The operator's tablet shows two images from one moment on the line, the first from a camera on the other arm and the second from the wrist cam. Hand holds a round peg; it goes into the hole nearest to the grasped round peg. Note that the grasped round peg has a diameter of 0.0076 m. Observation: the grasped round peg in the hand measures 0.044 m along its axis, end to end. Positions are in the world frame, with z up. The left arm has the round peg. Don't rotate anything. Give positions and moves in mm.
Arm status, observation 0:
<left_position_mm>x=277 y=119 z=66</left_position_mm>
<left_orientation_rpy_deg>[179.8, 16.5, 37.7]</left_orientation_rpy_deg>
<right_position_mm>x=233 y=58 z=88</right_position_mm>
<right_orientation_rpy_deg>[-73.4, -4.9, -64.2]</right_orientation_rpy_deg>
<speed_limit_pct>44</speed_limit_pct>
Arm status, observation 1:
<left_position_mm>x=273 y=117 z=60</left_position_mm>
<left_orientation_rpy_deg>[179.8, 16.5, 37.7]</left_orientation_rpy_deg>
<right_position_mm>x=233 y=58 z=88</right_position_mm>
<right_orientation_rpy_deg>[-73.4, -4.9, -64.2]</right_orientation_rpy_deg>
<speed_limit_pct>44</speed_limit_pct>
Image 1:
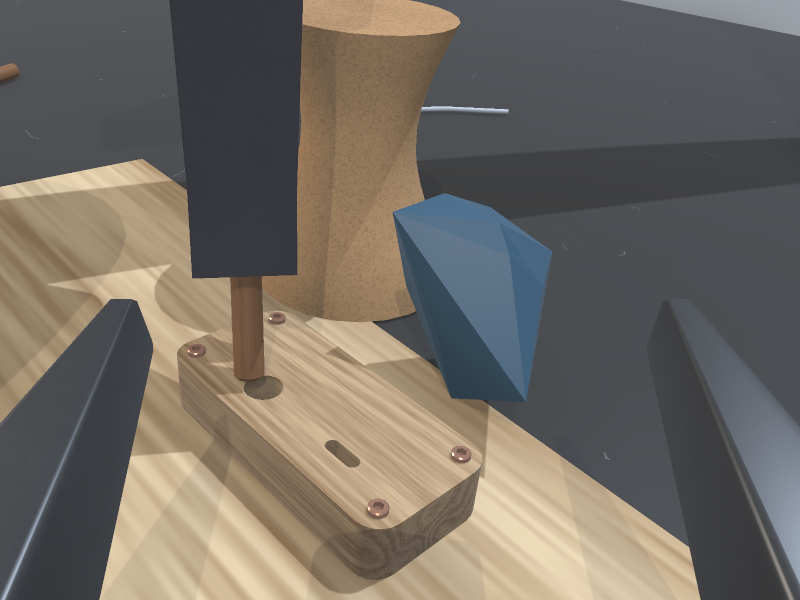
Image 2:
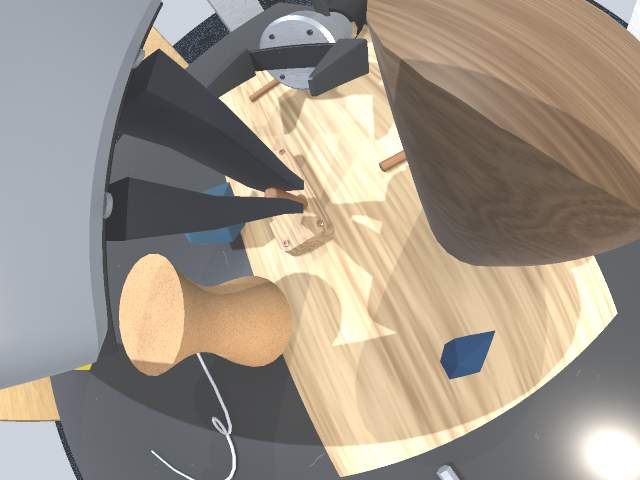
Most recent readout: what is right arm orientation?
[-73.4, -4.9, -64.2]
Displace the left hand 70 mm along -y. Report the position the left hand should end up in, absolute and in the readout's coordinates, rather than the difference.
x=273 y=47 z=60
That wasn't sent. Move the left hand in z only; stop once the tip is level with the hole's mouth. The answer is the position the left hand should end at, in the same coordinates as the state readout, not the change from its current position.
x=273 y=117 z=59
